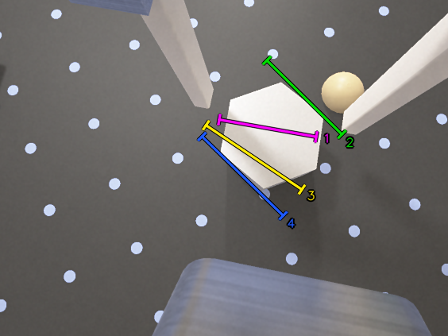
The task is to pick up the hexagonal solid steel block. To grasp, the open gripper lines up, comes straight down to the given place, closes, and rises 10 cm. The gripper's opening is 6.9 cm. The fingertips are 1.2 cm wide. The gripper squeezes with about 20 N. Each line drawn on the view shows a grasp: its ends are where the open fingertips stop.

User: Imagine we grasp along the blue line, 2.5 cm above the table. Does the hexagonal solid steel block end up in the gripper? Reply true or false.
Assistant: false
